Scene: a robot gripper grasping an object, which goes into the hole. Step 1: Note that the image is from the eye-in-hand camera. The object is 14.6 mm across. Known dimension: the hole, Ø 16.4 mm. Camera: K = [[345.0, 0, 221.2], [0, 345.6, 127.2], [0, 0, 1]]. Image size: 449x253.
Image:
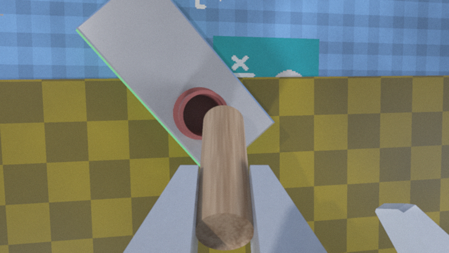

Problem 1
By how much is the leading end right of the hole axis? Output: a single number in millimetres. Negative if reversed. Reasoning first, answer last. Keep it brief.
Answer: Leading end at [223, 122], hole at [204, 115]
Gap along the axis ≈ 8.7 mm
Pushed straight in, it lands at [220, 121]
Its miss has a component of 15.4 px right
Scale that way ≈ 2.59 px/mm
Offset = 15.4 / 2.59 = 5.9 mm
=> 5.9

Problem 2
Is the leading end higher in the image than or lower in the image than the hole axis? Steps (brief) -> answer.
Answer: Leading end at [223, 122], hole at [204, 115]
Gap along the axis ≈ 8.7 mm
Pushed straight in, it lands at [220, 121]
Its miss has a component of 6.1 px down in the image
Scale that way ≈ 2.61 px/mm
Offset = 6.1 / 2.61 = 2.3 mm
=> lower

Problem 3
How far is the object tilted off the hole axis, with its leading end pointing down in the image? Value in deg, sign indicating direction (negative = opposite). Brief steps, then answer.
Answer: Leading end at [223, 122]
30 mm back along its center line: [224, 181]
If it were straight, that would be at [241, 128]
The difference has a component of 55.4 px down in the image
At about 3.53 px/mm, that's 55.4 / 3.53 = 15.7 mm
Its rear end leans asin(15.7 / 30) = 32° that way, so its leading end points up in the image
=> -32

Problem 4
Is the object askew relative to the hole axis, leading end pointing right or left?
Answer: right

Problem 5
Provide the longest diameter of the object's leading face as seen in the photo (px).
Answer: 40

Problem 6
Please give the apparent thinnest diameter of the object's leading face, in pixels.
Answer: 33

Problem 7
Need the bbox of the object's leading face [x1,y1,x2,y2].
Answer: [203, 105, 243, 138]

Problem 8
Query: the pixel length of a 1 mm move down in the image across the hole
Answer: 2.6
